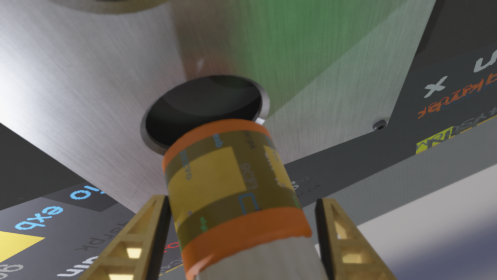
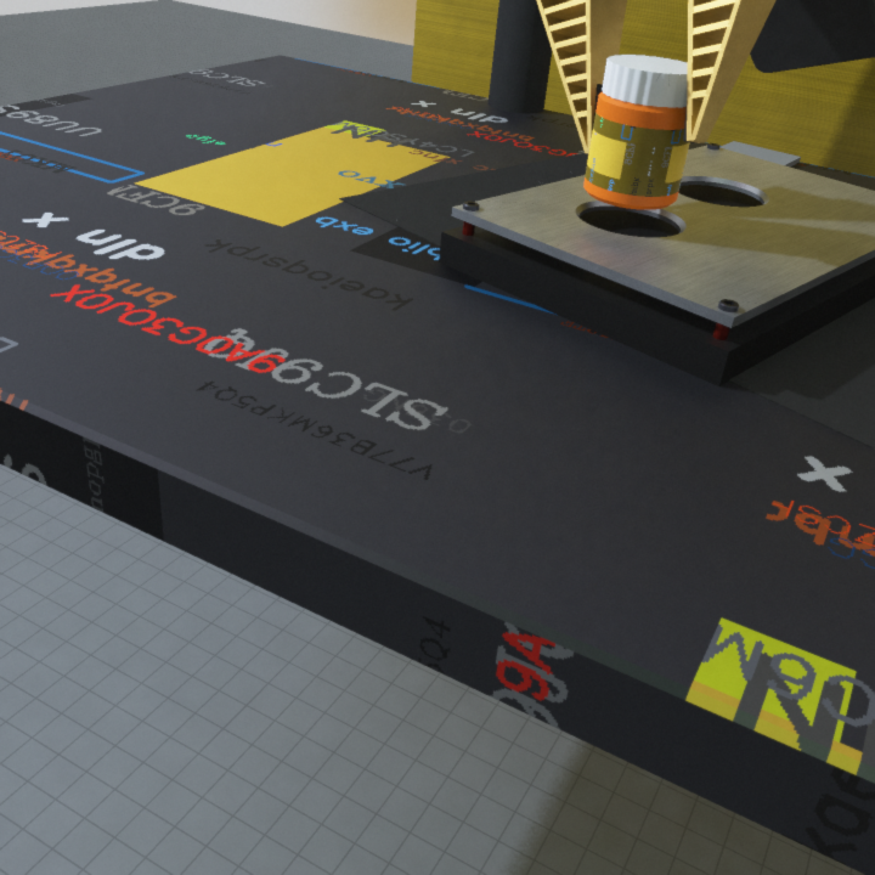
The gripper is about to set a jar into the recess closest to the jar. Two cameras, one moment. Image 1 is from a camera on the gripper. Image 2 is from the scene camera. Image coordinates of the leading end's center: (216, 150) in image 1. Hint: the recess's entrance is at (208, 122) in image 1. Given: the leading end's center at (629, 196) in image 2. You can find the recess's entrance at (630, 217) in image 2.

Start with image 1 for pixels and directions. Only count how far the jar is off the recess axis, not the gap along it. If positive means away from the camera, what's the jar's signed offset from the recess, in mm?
+4 mm

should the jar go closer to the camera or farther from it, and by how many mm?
closer to the camera, 4 mm

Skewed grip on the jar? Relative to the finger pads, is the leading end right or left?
left
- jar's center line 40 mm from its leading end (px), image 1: (253, 262)
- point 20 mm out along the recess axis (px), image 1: (223, 169)
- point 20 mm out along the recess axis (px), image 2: (639, 171)
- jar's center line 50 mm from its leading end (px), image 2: (653, 70)
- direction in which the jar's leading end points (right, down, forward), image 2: [-0.08, 0.85, 0.52]
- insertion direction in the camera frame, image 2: [-0.08, 0.85, 0.52]
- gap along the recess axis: 10 mm
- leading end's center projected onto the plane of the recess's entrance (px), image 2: (624, 219)
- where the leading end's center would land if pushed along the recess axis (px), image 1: (209, 128)

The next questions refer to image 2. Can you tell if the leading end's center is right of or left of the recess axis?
left

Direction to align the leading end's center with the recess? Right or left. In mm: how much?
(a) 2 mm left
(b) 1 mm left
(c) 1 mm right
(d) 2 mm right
d
